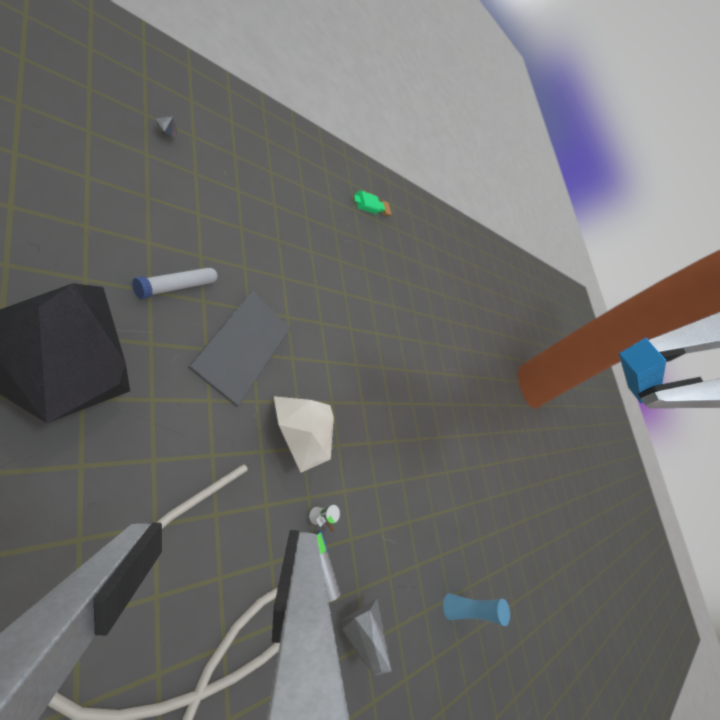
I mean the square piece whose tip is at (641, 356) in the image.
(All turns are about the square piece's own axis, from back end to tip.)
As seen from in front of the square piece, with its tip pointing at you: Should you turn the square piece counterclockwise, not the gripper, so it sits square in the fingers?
No
